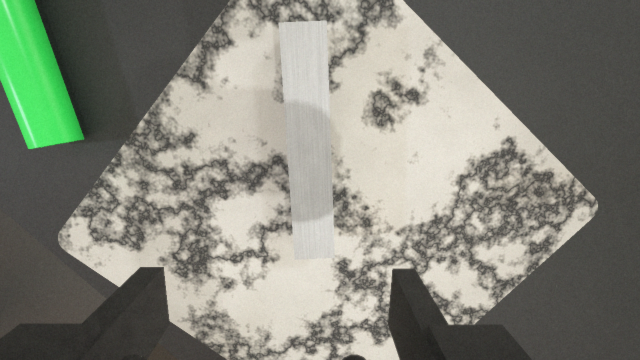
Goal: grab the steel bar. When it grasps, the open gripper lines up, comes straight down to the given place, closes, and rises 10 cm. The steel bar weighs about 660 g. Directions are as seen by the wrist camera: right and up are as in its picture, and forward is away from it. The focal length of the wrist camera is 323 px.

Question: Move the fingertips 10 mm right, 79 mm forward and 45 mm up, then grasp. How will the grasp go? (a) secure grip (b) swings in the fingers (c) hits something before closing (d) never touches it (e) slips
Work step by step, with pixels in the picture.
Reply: Open fingertips: (251, 166) and (378, 168)
Their height above the table: 16 mm
Way in: clear.
The fingers overlap it by 15 mm from their tips.
Width at the pads: 23 mm
Once gripped, the pads press on it head-on.
Weight: about 660 g
Center of mass: (309, 146), 12 mm horizontally from the middle of where it's gripped
The pads can hold that.
Answer: a

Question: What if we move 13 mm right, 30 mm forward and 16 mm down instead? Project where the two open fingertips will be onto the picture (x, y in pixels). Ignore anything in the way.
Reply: (234, 306) and (406, 307)

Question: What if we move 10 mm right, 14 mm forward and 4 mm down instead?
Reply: (212, 291) and (407, 292)
